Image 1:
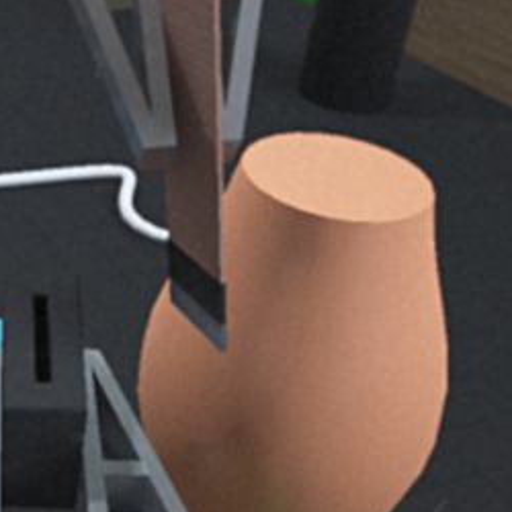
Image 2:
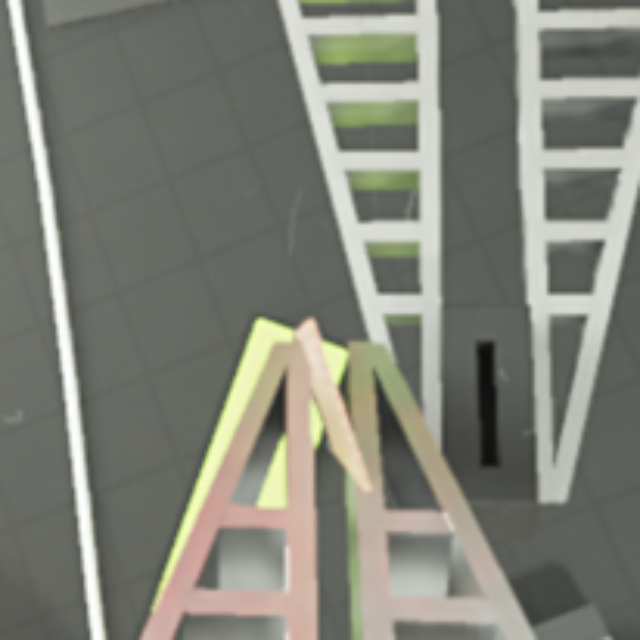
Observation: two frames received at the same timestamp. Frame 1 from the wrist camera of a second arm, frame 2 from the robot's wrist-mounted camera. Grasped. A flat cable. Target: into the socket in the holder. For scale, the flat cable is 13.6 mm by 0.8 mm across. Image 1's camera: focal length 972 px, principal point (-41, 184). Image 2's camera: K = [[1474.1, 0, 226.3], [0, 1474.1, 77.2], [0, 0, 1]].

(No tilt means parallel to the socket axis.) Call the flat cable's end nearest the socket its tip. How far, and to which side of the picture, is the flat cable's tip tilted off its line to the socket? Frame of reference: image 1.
10.5° to the right

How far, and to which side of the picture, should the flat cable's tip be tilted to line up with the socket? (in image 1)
10.5° to the left

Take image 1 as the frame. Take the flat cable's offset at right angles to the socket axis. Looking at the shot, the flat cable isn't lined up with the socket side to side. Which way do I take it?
Left

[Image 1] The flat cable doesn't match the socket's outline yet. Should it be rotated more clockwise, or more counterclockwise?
It should be rotated more clockwise.

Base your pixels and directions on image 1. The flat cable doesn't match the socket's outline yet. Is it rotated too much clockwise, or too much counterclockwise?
It's rotated too much counterclockwise.

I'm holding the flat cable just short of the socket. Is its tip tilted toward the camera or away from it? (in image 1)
Toward the camera.

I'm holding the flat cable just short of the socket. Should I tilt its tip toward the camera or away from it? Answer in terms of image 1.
Away from the camera.

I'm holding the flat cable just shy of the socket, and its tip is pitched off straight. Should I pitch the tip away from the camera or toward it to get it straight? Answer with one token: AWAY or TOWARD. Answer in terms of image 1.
AWAY

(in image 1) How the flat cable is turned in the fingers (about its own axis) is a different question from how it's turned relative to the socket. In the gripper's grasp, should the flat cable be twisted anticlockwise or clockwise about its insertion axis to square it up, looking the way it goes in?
Clockwise

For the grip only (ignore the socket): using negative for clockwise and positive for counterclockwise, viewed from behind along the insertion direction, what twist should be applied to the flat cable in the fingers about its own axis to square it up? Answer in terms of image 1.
-20.2°

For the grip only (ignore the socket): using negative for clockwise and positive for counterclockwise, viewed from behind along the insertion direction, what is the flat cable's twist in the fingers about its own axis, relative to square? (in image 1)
20.2°
